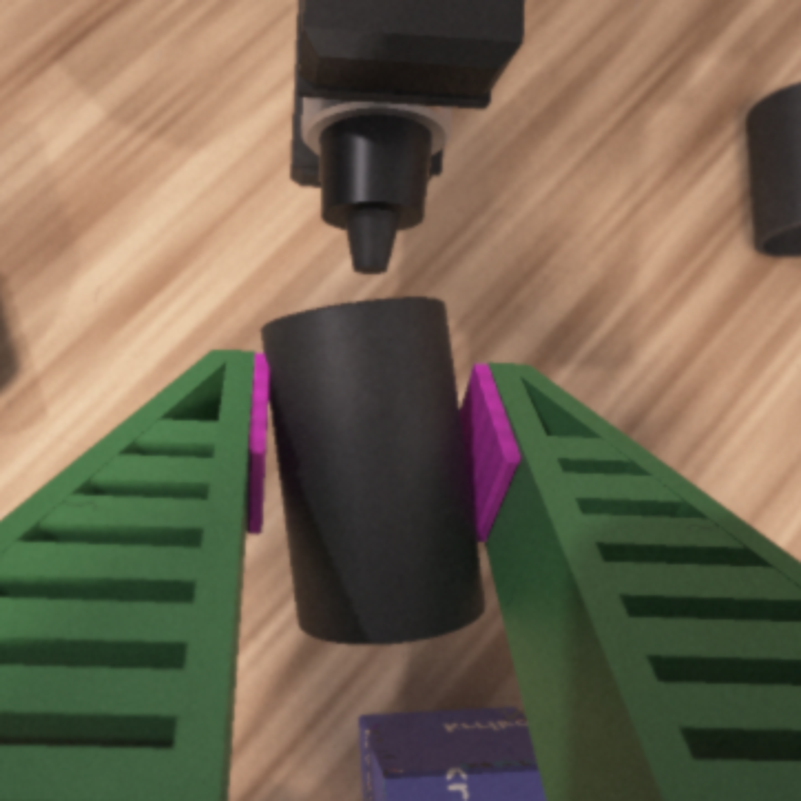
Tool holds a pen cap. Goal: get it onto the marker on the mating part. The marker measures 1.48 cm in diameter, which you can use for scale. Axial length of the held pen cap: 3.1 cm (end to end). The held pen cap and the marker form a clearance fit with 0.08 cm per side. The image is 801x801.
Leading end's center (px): [351, 316]
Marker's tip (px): [370, 270]
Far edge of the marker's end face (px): [369, 274]
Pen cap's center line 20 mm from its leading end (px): [376, 505]
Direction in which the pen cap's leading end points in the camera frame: [-0.13, -0.99, 0.02]
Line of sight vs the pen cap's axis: 82 degrees
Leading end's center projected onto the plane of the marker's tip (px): [355, 234]
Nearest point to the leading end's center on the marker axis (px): [367, 337]
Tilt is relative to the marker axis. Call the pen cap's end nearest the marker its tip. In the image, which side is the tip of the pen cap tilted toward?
Left
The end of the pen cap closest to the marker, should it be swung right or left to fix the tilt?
It should be swung right.
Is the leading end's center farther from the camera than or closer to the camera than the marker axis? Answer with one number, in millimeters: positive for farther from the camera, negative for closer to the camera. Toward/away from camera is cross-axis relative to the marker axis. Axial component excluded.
-16.3
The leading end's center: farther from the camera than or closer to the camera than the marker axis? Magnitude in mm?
16.3 mm closer
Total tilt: 10 degrees
